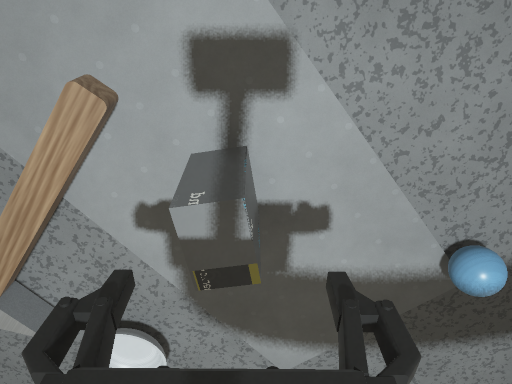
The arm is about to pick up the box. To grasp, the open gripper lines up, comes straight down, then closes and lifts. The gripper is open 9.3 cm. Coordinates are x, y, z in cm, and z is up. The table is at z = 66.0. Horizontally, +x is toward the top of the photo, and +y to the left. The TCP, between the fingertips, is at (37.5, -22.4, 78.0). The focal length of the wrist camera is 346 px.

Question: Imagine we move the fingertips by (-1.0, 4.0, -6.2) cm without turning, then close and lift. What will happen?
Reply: A finger hits the box on the way in.

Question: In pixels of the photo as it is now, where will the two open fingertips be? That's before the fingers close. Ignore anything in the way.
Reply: (104, 222) and (247, 224)
